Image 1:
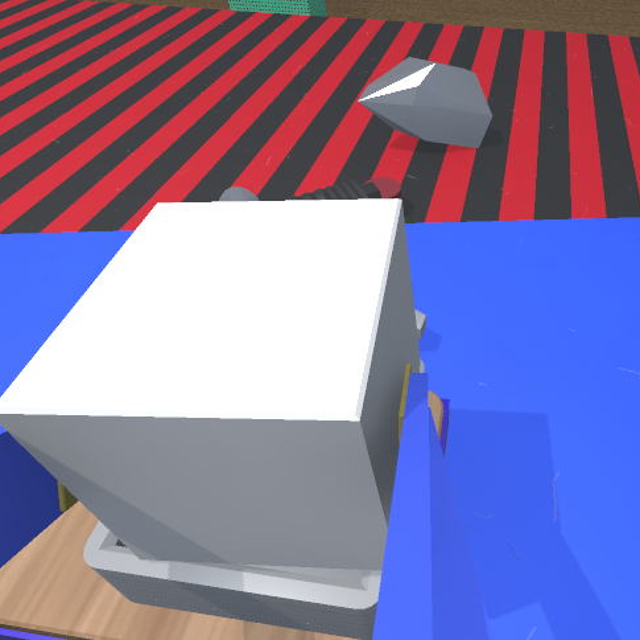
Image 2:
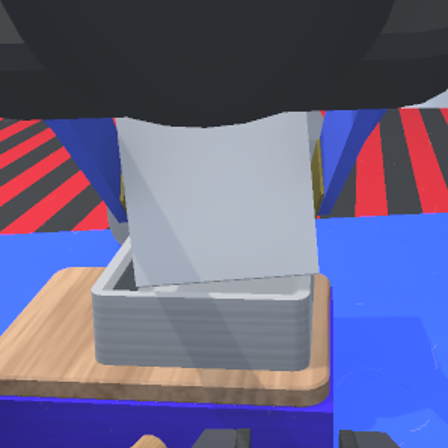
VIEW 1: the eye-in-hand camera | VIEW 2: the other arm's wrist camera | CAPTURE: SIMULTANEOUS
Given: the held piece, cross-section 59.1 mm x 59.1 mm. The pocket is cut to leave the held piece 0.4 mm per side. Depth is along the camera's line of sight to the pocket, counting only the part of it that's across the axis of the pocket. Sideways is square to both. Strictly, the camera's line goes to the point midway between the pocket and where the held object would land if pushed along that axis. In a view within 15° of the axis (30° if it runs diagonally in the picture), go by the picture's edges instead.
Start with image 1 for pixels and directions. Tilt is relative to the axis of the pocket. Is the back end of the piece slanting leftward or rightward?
It slants leftward.

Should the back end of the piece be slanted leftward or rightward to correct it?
It should be slanted rightward.

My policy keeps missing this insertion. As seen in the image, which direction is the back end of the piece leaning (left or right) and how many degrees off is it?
Left, 3 degrees

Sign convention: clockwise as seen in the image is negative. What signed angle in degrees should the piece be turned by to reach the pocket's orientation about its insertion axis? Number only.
-4

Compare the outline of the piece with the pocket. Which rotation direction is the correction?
Clockwise

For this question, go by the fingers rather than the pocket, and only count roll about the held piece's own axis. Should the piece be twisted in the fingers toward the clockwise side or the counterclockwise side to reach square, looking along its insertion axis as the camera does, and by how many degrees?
the counterclockwise side, 4 degrees

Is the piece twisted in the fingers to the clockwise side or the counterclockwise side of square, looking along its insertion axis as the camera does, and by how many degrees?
the clockwise side, 4 degrees

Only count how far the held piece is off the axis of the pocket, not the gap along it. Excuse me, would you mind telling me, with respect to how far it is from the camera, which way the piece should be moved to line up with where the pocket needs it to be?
Farther from the camera

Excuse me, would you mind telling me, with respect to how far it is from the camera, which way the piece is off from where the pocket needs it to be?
Too near the camera

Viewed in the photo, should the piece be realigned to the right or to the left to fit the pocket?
Left

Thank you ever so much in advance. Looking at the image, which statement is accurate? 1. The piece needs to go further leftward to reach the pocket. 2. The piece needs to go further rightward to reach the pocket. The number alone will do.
1

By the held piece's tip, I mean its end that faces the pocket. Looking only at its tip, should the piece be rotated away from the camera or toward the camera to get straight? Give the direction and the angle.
Away from the camera, 3°

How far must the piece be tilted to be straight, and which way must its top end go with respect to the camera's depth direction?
3 degrees, top end toward the camera

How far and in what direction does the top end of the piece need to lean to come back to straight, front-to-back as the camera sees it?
3° toward the camera
